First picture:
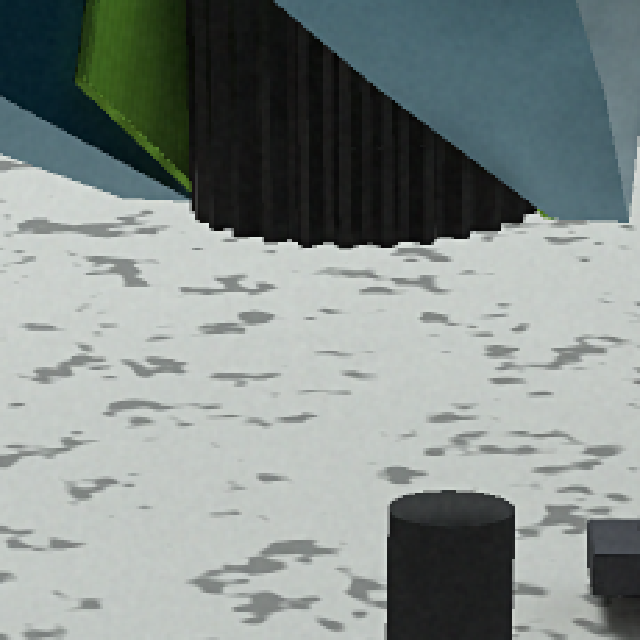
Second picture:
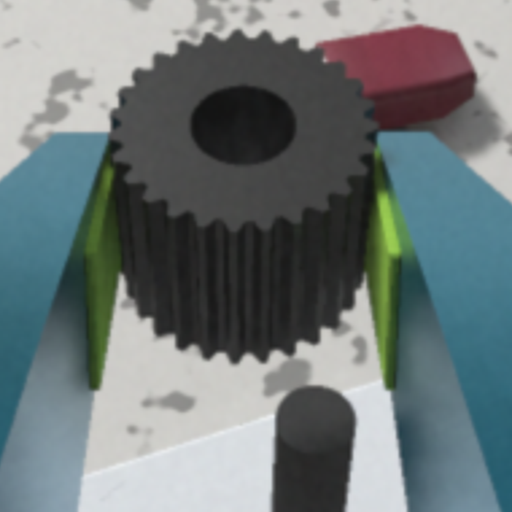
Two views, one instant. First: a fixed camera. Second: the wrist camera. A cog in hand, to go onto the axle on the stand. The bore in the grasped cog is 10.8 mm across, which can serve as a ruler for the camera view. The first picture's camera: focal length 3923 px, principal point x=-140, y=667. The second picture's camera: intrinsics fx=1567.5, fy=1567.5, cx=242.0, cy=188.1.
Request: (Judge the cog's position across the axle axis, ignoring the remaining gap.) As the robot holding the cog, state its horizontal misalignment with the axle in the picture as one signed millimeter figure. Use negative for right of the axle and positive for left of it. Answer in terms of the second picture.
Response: +9.3 mm
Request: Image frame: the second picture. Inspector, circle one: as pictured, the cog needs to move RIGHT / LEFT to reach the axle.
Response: Right
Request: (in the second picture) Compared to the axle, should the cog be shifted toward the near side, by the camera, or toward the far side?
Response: Toward the near side, 5.8 mm.
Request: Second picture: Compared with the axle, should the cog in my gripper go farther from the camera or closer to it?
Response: It should go closer to the camera.
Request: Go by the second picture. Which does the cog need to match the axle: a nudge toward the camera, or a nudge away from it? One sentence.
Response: It needs a nudge toward the camera.
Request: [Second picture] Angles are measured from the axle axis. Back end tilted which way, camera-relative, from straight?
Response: Toward the camera.
